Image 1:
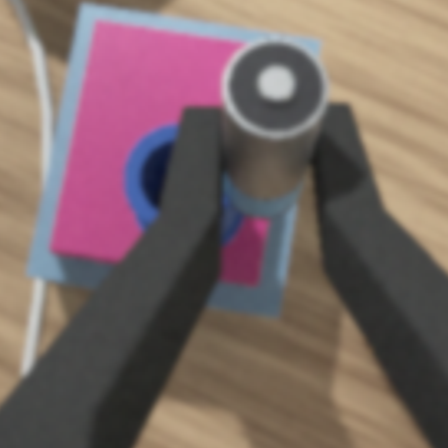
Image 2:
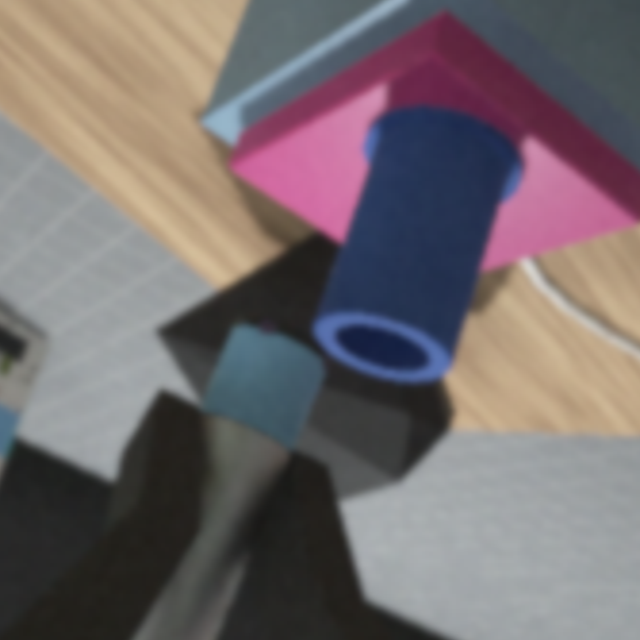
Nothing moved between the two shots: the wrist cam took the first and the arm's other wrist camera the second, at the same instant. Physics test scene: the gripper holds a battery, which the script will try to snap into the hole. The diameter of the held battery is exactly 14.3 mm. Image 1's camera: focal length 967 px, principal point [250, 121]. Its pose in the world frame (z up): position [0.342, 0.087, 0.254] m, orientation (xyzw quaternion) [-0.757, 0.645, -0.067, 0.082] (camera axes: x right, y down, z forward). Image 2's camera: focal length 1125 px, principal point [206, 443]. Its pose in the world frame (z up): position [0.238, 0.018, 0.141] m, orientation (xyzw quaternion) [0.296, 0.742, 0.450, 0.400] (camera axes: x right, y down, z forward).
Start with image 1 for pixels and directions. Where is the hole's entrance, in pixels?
[178, 177]
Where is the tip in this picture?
[262, 181]
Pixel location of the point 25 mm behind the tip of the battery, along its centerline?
[268, 141]
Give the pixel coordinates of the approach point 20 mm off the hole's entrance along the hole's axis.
[169, 159]
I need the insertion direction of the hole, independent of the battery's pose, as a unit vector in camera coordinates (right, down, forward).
[0.00, 0.21, 0.98]
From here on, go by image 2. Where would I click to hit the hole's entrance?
[381, 348]
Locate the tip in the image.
[284, 337]
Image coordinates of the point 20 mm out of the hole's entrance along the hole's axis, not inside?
[342, 472]
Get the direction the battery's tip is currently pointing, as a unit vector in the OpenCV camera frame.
[0.39, -0.90, 0.18]
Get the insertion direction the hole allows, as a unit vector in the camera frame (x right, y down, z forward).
[0.33, -0.90, 0.28]
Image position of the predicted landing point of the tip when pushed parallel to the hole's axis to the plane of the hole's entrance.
[297, 299]
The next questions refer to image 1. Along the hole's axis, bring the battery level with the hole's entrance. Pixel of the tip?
[262, 186]
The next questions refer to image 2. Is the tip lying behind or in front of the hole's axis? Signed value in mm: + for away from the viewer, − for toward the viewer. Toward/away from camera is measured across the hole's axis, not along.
-7.5
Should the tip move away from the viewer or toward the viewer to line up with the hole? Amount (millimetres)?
7.5 mm away
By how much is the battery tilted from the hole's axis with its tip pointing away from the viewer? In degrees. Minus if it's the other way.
-5
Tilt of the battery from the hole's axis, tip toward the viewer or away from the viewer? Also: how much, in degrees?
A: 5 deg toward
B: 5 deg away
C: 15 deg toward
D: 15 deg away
A
